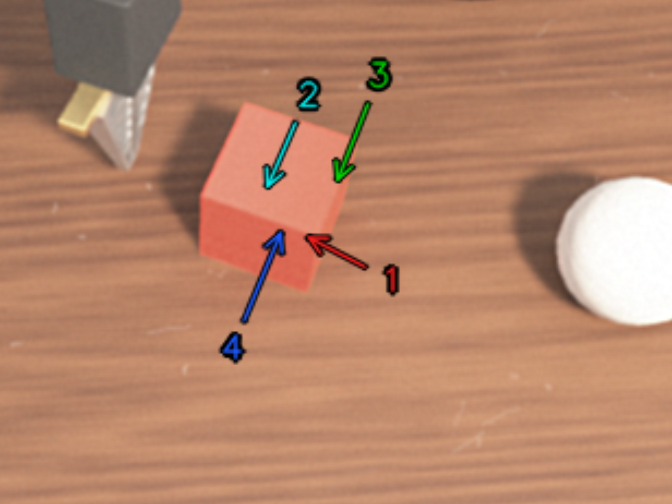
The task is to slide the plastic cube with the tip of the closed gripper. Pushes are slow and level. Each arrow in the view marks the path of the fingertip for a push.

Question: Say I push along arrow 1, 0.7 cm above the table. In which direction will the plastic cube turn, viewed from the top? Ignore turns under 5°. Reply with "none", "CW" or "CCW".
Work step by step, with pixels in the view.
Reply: The push goes from (365, 267) to (309, 237).
In the view, it goes mostly left.
The center of mass is at (276, 198). Projected to the push's height, it's at (273, 220).
The push's line passes through the center of mass.
Pushing left, through the center of mass, slides it with almost no turn.
Answer: none
